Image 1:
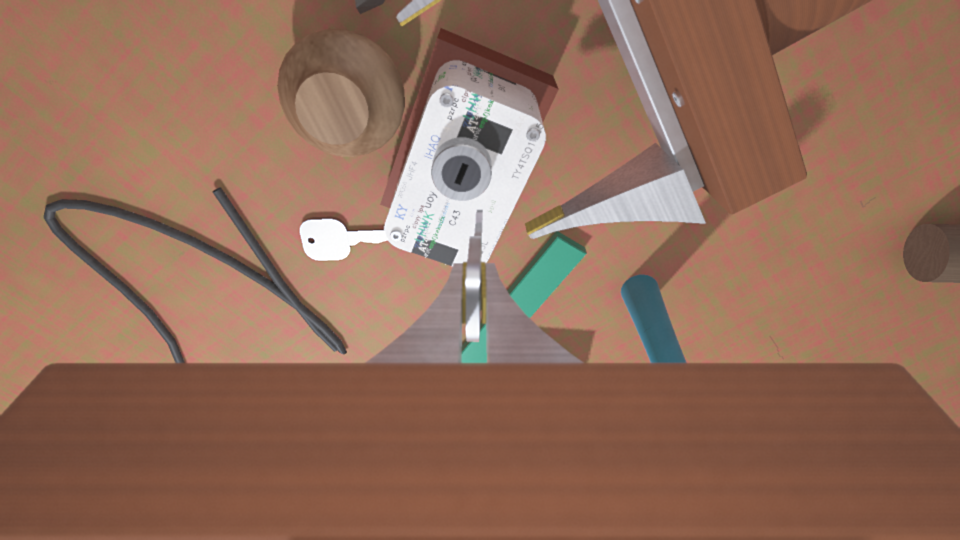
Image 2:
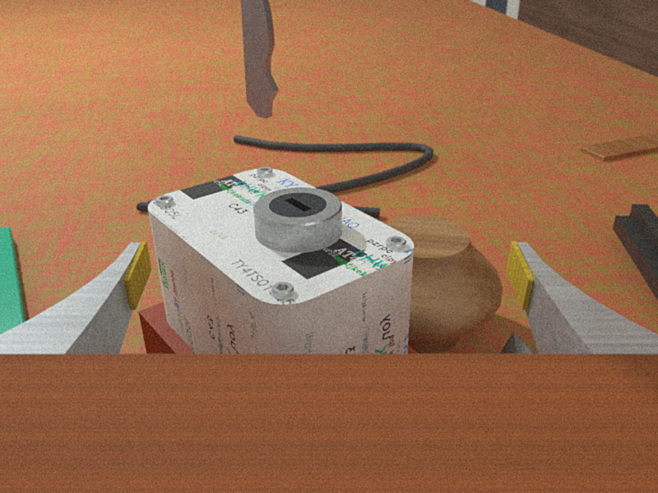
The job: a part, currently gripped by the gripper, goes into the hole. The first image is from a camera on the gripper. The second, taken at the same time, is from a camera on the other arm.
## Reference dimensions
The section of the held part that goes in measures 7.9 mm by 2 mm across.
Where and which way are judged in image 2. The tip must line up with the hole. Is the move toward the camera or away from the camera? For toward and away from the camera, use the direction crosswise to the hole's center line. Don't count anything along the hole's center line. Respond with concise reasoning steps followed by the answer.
Image 2: tip at (264, 116), hole at (297, 204)
Image 1: tip at (479, 212), hole at (461, 174)
Let g be the gap along the axis, d the offset away from image 2's camera, and s the offset to the right in image 2
s ≈ -6.4 mm
In image 2 it looks 19.4 mm out along the axis: 0.9 g + 0.43 d + 0.01 s = 19.4
In image 1 it looks 6.9 mm across the axis (right is positive): -0.76 d - 0.65 s = 6.9
Solving: g = 23.3 mm, d = -3.6 mm
Answer: away
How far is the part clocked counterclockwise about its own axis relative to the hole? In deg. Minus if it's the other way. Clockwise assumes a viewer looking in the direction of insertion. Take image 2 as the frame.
22
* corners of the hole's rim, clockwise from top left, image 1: (462, 162), (468, 165), (460, 185), (454, 182)
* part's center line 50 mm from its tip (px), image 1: (473, 305)
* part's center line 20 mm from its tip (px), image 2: (260, 19)
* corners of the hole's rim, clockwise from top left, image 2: (284, 200), (292, 197), (311, 209), (303, 211)
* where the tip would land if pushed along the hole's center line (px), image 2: (271, 212)
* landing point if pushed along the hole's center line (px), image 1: (480, 182)
